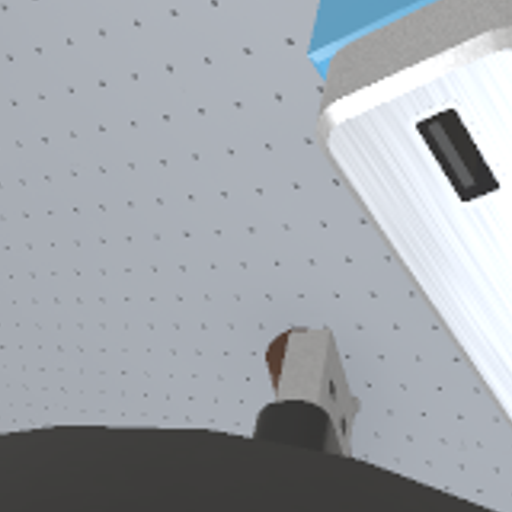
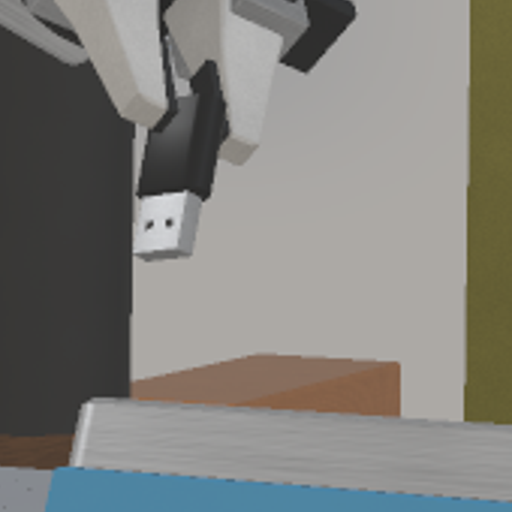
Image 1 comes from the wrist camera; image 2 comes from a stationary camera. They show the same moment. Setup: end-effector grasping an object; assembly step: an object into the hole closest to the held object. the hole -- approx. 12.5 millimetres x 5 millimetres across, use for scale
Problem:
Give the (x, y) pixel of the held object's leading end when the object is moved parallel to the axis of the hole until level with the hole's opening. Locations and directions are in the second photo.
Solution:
(132, 396)
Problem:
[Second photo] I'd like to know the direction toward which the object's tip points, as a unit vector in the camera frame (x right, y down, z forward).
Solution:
[-0.15, 0.91, -0.39]
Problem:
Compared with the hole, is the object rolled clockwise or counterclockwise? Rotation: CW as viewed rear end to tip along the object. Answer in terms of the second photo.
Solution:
Clockwise
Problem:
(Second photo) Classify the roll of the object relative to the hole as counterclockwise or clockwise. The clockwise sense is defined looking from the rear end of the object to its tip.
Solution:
Clockwise
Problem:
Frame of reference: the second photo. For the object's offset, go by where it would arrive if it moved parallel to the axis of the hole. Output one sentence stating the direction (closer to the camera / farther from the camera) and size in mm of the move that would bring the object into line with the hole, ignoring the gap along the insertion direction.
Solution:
Move it 13.4 mm farther from the camera.
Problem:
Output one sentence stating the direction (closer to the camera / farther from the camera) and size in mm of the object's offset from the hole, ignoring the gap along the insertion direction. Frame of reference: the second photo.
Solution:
The object is 13.4 mm closer to the camera.
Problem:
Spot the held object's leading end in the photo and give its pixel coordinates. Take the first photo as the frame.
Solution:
(323, 370)
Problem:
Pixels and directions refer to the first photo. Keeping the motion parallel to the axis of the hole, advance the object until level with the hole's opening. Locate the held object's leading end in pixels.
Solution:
(350, 205)
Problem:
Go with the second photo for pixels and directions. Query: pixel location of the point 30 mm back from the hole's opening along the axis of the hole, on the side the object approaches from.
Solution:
(190, 274)
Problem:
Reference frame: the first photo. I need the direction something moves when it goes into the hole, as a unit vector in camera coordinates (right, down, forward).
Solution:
[0.13, -0.73, 0.68]
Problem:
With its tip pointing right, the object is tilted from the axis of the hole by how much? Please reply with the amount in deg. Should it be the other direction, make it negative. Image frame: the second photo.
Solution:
+1
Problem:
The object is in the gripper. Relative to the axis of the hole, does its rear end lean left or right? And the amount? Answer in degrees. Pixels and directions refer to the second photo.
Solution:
1° left
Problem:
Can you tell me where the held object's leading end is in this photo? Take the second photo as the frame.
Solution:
(161, 255)
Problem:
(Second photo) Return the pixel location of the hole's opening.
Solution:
(161, 420)
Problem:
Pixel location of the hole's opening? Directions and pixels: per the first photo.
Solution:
(458, 156)
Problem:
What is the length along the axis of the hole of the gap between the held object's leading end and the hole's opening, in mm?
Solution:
28.3
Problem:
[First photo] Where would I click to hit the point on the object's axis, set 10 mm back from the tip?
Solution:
(310, 440)
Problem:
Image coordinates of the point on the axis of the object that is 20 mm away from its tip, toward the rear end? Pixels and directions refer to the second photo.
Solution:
(179, 159)
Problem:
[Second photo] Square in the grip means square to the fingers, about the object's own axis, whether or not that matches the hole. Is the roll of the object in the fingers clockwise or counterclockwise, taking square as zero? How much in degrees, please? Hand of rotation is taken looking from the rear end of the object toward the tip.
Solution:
16° counterclockwise
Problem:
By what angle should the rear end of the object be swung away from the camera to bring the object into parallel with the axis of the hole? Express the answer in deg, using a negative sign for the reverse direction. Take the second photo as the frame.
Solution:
-1
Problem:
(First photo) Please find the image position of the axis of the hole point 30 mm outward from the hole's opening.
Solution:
(446, 335)
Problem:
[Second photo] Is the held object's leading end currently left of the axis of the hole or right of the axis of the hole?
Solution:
Left
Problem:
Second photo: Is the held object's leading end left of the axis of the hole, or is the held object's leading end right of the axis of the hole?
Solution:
Left
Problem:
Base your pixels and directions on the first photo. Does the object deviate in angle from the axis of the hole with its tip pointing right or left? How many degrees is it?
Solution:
1° right
